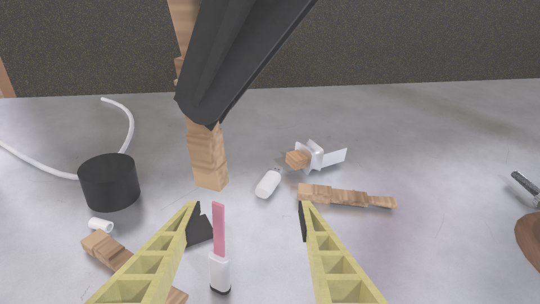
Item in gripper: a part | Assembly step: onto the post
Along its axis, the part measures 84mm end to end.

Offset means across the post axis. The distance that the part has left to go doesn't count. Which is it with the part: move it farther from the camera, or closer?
Move it closer to the camera, 1.7 mm.
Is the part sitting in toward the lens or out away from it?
out
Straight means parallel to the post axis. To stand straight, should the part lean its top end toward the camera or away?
toward
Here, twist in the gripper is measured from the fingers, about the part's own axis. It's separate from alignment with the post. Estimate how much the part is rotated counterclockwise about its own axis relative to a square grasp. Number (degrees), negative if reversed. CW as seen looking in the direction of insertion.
0
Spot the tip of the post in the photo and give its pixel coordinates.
x=217, y=203
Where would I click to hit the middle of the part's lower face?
x=212, y=183
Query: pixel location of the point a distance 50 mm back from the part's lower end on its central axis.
x=196, y=83
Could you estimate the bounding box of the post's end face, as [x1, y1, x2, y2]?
[212, 201, 223, 205]
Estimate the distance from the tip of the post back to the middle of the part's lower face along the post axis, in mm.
11.2 mm
